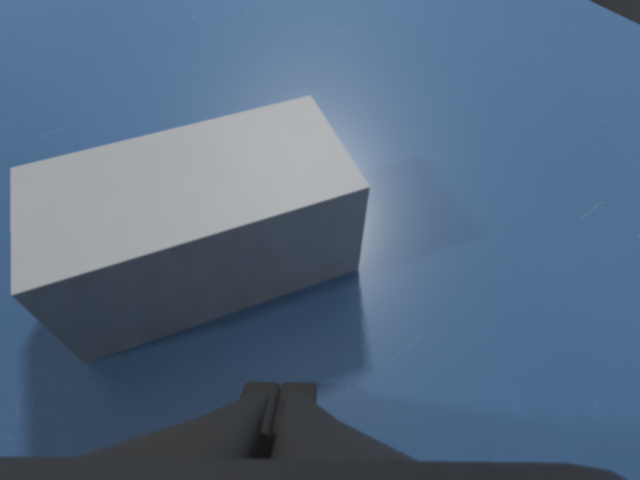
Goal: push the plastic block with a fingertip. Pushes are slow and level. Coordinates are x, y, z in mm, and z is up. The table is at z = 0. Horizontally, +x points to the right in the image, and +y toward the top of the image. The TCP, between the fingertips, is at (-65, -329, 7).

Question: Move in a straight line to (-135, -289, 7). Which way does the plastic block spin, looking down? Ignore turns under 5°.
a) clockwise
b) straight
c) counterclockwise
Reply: a

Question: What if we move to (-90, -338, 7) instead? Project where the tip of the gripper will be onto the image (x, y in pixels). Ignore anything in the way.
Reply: (182, 435)
